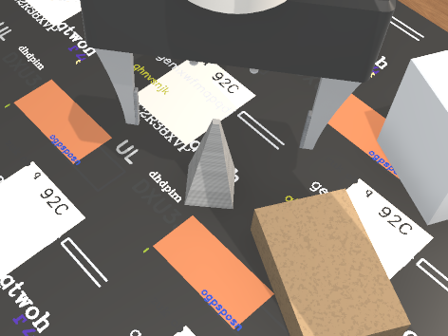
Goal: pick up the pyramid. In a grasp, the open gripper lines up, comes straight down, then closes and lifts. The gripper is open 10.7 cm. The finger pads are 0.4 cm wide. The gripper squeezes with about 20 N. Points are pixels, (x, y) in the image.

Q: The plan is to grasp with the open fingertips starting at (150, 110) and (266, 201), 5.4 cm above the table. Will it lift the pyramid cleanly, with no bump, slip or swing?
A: No
